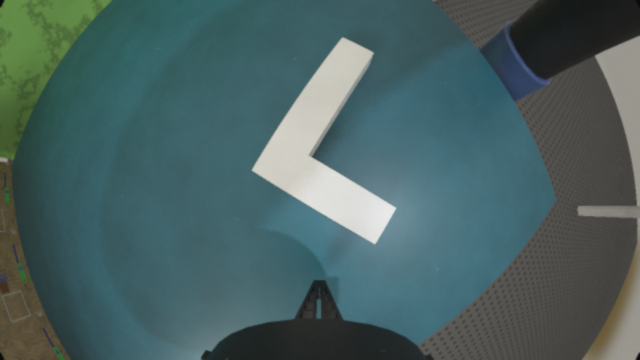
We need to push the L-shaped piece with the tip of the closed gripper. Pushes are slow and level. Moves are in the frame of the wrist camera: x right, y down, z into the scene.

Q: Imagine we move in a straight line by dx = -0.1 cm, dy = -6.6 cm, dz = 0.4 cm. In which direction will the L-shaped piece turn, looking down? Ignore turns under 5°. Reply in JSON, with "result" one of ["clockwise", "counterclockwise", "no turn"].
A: {"result": "no turn"}
